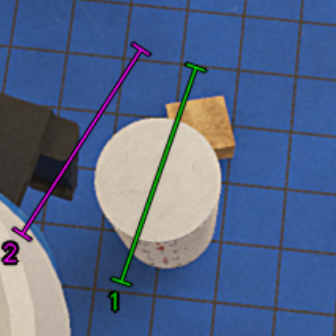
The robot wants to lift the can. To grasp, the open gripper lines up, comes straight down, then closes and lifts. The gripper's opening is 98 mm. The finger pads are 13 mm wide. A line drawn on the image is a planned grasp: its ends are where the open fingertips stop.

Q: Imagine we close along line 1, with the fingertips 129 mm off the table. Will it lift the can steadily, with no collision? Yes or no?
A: Yes
